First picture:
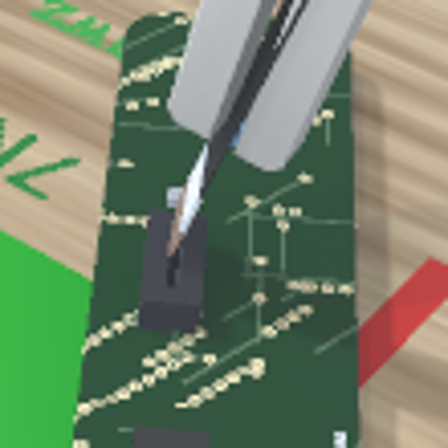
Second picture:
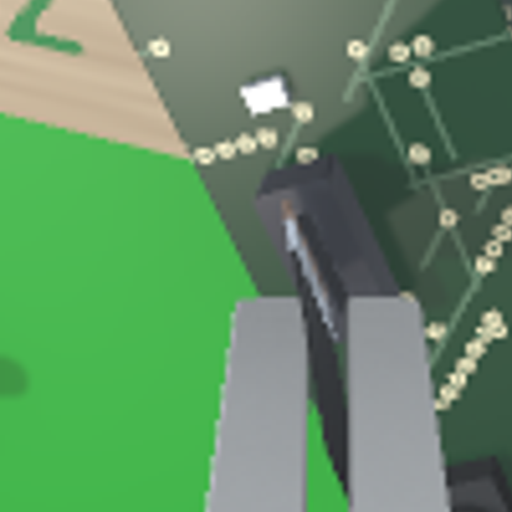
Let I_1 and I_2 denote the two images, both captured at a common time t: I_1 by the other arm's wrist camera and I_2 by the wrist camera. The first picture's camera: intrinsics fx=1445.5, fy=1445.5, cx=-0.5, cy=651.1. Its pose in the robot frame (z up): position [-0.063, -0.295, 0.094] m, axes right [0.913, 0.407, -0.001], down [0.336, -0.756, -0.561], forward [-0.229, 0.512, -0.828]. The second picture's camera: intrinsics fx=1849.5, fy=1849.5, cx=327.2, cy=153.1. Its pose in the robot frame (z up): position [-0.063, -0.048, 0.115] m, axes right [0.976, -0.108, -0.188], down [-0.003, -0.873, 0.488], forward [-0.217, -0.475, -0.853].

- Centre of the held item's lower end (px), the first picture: (175, 227)
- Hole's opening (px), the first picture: (174, 256)
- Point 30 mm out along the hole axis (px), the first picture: (200, 55)
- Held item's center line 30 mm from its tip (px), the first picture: (272, 43)
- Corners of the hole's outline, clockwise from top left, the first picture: (171, 227), (182, 228), (177, 286), (166, 285)
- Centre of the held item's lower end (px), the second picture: (304, 245)
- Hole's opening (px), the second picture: (324, 264)
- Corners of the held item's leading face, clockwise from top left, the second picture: (282, 201), (288, 198), (325, 289), (319, 291)
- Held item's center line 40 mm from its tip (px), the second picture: (347, 486)
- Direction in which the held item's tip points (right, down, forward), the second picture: [-0.10, -0.43, 0.90]
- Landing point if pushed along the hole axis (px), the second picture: (308, 235)
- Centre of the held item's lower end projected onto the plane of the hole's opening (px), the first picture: (173, 238)
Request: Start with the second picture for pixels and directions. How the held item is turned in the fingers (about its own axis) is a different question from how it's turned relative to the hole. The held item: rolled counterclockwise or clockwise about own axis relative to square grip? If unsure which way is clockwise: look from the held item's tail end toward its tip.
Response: Counterclockwise
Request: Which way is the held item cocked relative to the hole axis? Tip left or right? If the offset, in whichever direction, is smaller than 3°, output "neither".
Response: Left
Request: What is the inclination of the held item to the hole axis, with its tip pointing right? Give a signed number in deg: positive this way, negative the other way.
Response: -14
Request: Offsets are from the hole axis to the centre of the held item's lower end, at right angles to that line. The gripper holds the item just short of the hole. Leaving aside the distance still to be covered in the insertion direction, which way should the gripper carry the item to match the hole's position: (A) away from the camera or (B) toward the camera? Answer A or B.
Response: A
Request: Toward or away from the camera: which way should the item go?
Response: Away from the camera
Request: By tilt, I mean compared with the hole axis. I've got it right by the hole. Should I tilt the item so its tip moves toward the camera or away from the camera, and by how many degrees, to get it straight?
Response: Tip toward the camera, 9°
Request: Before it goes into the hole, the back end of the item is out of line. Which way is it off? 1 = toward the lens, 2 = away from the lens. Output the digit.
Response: 1
